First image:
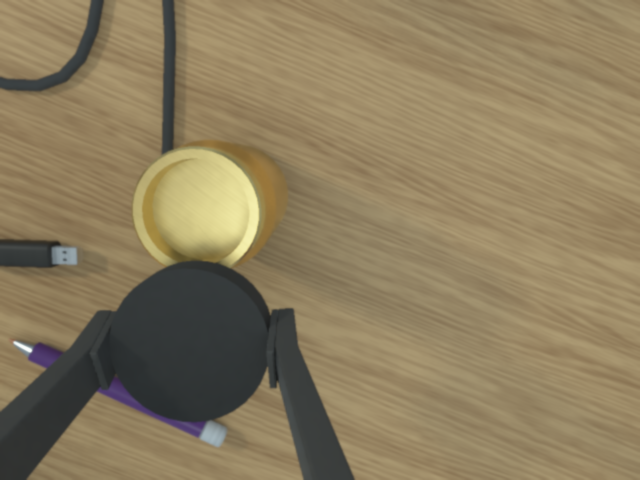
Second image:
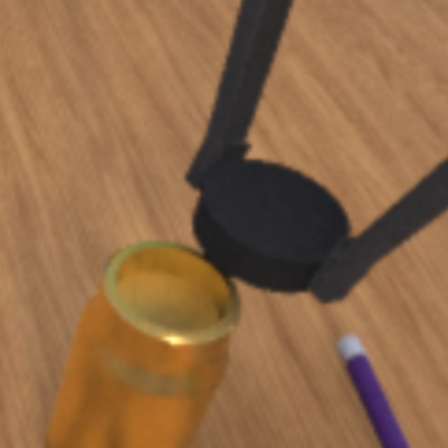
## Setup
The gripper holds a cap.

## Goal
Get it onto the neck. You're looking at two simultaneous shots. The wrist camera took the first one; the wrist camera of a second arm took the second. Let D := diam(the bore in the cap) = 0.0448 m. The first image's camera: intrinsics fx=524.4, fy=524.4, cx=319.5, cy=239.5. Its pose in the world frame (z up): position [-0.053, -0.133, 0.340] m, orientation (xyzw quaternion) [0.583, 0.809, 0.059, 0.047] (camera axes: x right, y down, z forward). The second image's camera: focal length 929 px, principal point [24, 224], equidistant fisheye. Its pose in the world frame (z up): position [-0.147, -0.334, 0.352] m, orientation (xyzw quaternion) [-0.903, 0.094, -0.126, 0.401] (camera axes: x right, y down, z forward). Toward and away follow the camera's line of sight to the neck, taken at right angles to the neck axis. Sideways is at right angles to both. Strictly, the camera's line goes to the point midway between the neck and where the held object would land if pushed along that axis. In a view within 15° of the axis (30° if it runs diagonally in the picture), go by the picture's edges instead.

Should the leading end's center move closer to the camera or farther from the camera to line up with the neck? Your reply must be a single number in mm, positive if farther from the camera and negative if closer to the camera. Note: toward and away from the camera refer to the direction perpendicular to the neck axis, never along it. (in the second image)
-34
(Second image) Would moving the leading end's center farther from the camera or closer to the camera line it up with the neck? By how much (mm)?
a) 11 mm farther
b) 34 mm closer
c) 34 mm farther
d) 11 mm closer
b
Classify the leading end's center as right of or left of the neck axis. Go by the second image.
Right
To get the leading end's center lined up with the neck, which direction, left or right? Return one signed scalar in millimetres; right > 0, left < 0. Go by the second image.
-21
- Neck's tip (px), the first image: [195, 212]
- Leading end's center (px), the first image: [199, 333]
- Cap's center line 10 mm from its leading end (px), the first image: [192, 343]
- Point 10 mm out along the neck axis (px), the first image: [187, 216]
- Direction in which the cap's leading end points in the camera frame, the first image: [0.01, -0.15, 0.99]
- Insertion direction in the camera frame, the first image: [0.01, -0.15, 0.99]
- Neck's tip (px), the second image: [174, 287]
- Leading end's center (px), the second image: [264, 239]
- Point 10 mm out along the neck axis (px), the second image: [182, 263]
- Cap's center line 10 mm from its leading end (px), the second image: [274, 215]
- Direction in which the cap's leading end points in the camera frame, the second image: [-0.15, 0.75, 0.65]
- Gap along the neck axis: 4 mm
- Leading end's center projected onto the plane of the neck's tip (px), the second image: [261, 247]
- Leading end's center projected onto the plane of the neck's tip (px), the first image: [202, 329]
